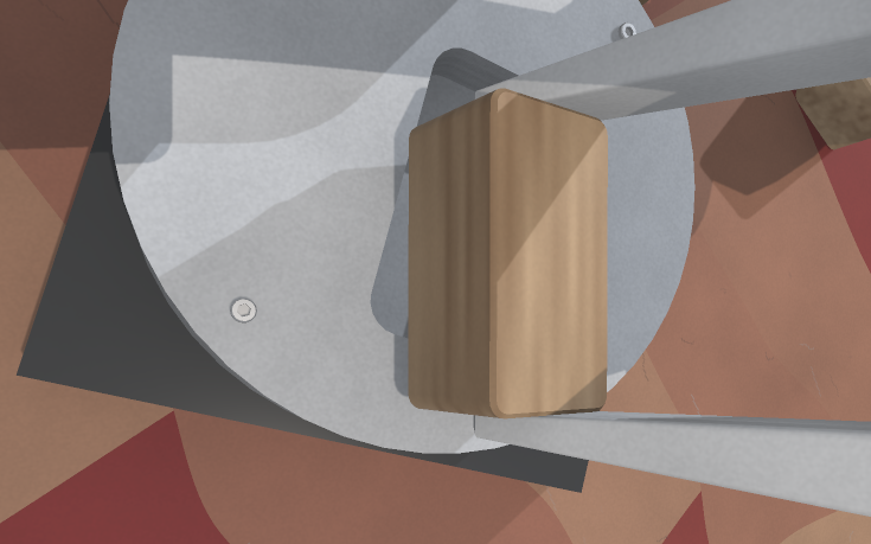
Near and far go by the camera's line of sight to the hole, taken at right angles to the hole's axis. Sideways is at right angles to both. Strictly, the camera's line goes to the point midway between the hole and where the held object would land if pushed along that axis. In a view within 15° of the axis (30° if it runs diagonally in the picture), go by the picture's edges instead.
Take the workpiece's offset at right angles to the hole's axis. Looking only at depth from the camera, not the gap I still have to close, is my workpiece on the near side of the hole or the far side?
It's on the near side.
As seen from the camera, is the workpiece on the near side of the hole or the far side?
near
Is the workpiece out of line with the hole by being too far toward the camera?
Yes
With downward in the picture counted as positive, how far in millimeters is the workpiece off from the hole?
+9.9 mm
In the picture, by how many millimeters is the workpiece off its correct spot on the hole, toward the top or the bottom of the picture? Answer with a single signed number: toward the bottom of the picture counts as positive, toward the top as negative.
+9.9 mm
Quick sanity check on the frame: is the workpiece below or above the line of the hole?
Below
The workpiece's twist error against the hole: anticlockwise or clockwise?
The twist error is anticlockwise.
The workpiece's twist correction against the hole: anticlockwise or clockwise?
The twist correction is clockwise.
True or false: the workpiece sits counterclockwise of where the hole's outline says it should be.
True.
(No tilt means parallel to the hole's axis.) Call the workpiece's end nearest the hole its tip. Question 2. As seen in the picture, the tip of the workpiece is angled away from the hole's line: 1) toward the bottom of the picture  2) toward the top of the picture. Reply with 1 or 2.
2
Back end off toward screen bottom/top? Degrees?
Toward screen bottom, 6°
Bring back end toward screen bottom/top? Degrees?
Toward screen top, 6°
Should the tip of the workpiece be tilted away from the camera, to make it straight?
Yes
